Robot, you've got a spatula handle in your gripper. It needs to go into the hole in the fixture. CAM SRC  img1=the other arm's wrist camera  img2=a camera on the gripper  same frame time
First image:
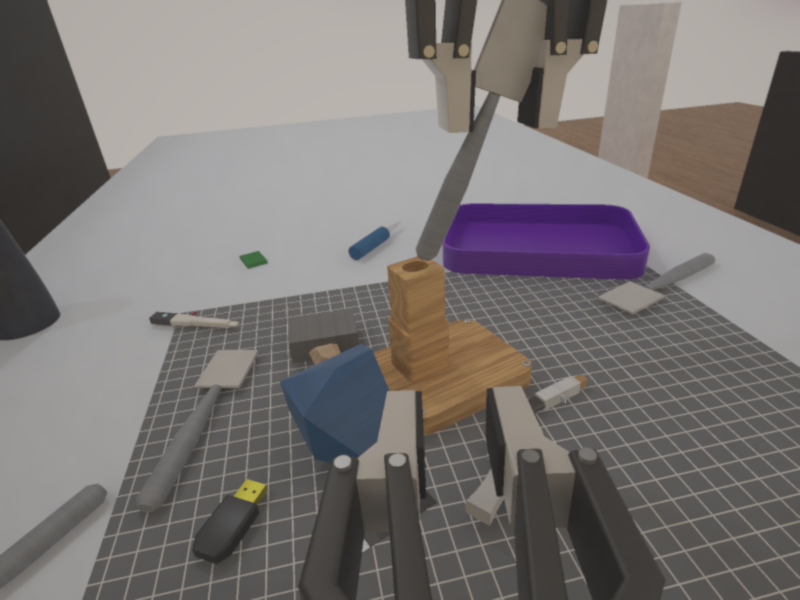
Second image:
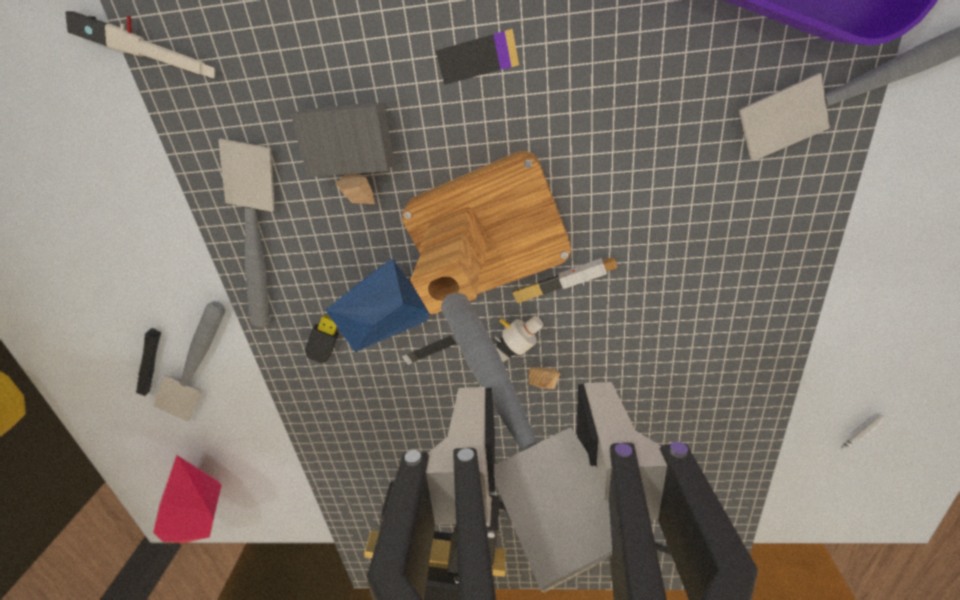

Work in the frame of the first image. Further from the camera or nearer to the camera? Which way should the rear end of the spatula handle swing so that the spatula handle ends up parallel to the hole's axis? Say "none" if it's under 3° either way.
none
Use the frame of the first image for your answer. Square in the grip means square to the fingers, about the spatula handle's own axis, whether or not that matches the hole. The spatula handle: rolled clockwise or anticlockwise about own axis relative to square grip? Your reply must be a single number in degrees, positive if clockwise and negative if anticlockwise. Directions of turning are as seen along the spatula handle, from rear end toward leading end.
-12
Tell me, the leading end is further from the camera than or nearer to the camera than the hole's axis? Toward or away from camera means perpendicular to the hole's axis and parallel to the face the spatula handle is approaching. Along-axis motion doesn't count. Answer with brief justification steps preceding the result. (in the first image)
The first image: leading end at (423, 257), hole at (415, 266)
The second image: leading end at (451, 298), hole at (443, 288)
Let g be the gap along the axis, d the offset away from the first image's camera, and s the offset to the right in the first image
s ≈ 4.9 mm
In the first image it looks 4.5 mm out along the axis: 0.9 g + 0.44 d = 4.5
In the second image it looks 3.7 mm out along the axis: 0.5 g - 0.85 d - 0.13 s = 3.7
Solving: g = 5.8 mm, d = -1.7 mm
=> Nearer
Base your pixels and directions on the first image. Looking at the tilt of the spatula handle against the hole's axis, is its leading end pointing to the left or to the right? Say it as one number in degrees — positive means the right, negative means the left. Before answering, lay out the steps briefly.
Leading end at (423, 257)
50 mm back along its center line: (459, 175)
If it were straight, that would be at (420, 168)
The difference has a component of 38.9 px to the right
At about 1.97 px/mm, that's 38.9 / 1.97 = 19.7 mm
Its rear end leans asin(19.7 / 50) = 23° that way, so its leading end points to the left
=> -23
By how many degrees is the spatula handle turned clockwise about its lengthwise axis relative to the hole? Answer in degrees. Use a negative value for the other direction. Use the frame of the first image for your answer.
8
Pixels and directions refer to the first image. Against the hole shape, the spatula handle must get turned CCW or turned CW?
CCW
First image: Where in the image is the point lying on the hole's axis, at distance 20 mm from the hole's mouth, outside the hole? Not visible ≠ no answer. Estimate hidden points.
(413, 233)
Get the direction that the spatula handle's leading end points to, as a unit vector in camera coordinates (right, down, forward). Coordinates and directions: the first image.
[-0.34, 0.80, 0.50]
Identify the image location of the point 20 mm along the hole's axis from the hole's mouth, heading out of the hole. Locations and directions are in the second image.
(437, 310)
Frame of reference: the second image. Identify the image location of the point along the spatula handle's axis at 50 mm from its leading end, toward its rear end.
(487, 366)
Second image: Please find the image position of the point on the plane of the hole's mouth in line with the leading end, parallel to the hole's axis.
(453, 292)
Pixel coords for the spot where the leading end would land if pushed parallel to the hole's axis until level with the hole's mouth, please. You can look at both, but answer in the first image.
(424, 267)
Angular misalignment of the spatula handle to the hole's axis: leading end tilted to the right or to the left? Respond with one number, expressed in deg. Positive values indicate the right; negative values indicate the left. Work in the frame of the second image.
-23
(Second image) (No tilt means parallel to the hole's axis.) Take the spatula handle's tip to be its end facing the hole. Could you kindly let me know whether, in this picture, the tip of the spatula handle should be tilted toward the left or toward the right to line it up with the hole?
The tip should be tilted toward the right.
